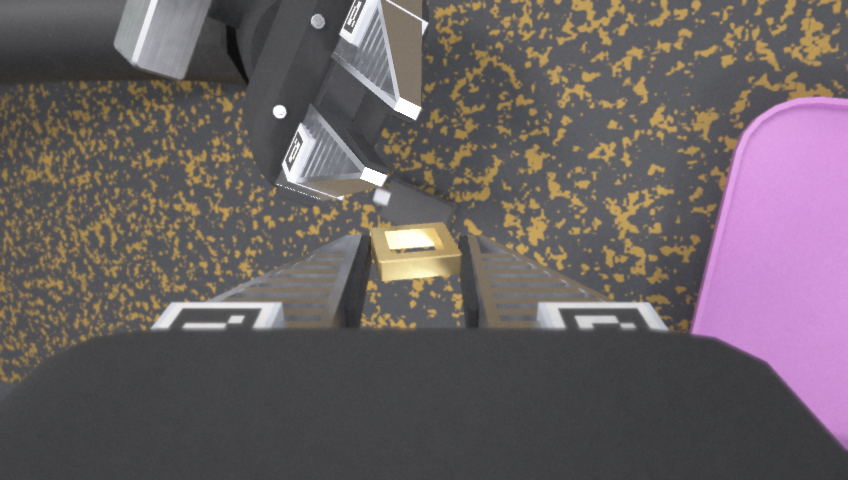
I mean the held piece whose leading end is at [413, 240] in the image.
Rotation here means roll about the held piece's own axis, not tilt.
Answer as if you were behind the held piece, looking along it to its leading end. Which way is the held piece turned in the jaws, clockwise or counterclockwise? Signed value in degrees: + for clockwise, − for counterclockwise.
11
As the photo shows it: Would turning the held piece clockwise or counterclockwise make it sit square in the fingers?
Clockwise
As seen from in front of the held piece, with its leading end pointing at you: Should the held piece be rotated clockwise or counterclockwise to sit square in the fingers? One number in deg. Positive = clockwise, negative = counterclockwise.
11
